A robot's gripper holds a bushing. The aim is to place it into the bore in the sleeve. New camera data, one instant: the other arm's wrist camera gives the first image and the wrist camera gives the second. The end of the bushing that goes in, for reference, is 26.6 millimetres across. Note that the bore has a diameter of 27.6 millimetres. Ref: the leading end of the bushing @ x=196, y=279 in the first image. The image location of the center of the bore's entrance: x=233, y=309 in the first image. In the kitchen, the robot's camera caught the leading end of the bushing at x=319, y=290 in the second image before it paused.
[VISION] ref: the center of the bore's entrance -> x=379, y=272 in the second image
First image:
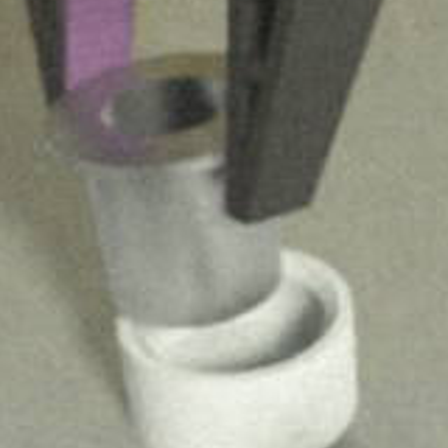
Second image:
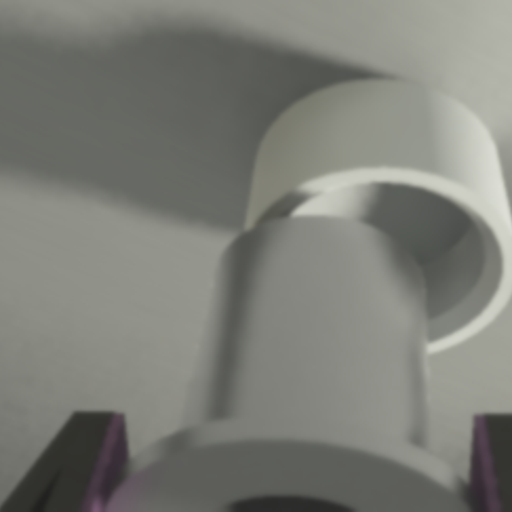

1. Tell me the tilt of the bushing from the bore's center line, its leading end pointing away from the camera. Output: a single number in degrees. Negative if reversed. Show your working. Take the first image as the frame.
Leading end at x=196, y=279
20 mm back along its center line: x=177, y=164
If it were straight, that would be at x=181, y=165
The difference has a component of 1.7 px further from the camera
At about 3.35 px/mm, that's 1.7 / 3.35 = 0.5 mm
Its back end leans asin(0.5 / 20) = 1° that way, so its leading end points nearer to the camera
Answer: -1
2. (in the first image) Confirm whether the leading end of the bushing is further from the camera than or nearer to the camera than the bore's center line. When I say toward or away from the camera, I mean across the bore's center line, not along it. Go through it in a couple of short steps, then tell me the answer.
The first image: leading end at x=196, y=279, bore at x=233, y=309
The second image: leading end at x=319, y=290, bore at x=379, y=272
Let g be the gap along the axis, d the offset away from the first image's camera, and s the offset to the right in the first image
s ≈ -4.9 mm
In the first image it looks 5.2 mm out along the axis: 0.82 g + 0.57 d + 0.01 s = 5.2
In the second image it looks 1.9 mm out along the axis: 0.76 g - 0.41 d - 0.51 s = 1.9
Solving: g = 2.4 mm, d = 5.8 mm
Answer: further
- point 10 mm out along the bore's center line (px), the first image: x=226, y=253
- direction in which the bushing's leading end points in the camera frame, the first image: [0.15, 0.81, 0.56]
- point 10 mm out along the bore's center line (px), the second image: x=381, y=341
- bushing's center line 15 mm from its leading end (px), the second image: x=308, y=403
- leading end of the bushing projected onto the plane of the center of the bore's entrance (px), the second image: x=319, y=275
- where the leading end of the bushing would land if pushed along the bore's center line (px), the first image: x=198, y=292
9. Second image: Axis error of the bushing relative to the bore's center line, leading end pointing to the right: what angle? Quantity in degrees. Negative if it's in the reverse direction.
2
